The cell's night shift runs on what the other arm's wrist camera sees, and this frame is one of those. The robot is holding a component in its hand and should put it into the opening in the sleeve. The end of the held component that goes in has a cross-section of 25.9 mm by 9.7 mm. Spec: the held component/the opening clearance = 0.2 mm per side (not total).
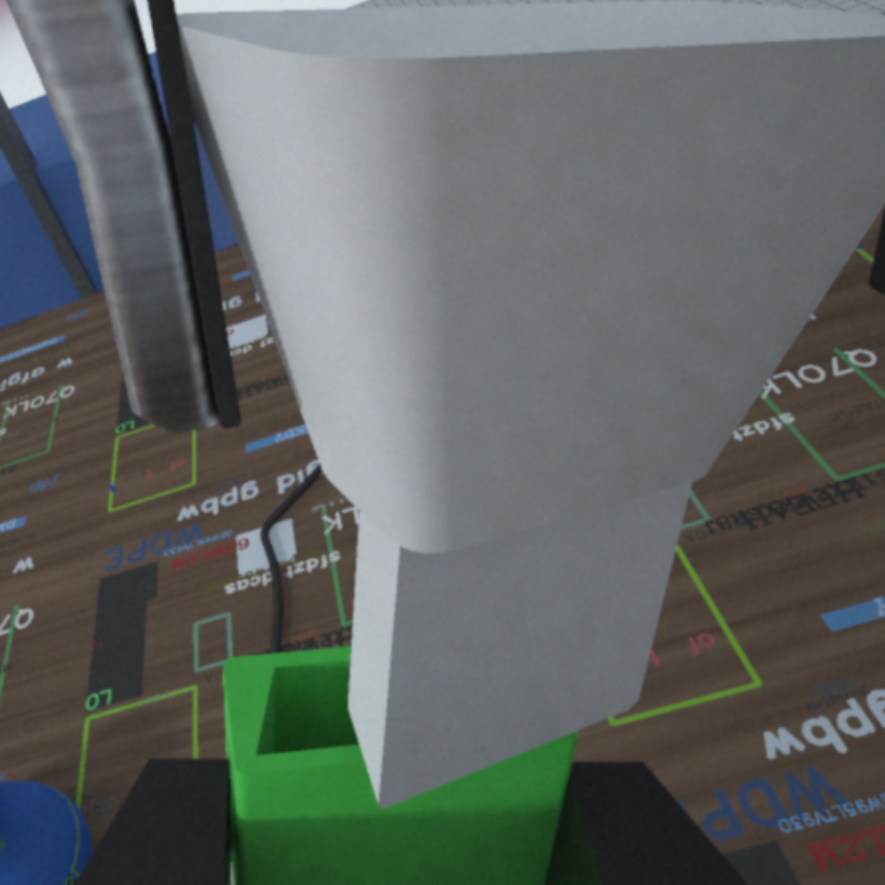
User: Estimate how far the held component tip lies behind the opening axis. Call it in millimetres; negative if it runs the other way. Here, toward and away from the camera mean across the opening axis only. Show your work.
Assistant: Tip at (479, 718), opening at (394, 695)
Gap along the axis ≈ 2.3 mm
Pushed straight in, it lands at (476, 738)
Its miss has a component of 27.6 px toward the viewer
Scale that way ≈ 8.47 px/mm
Offset = 27.6 / 8.47 = 3.3 mm
Answer: -3.3
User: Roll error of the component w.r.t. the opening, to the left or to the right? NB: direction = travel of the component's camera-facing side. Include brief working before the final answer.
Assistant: Across its tip, its midline runs from (355, 765) to (589, 677)
Matched to the opening, that would run from (340, 732) to (613, 705)
So it's rolled about 18° to the right
Answer: Right
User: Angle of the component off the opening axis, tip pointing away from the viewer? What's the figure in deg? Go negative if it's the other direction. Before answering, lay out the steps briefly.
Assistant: If it were straight, the component would be seen about 44° from end-on
It's seen about 47° from end-on
Its tail end leans 47 - 44 = 3° away from the viewer, so its tip points toward the viewer
Answer: -3
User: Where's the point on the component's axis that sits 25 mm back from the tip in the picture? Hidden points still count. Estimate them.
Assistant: (516, 463)
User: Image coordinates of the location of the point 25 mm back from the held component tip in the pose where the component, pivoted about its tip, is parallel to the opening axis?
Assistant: (516, 470)
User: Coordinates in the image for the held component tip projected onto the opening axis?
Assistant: (395, 677)
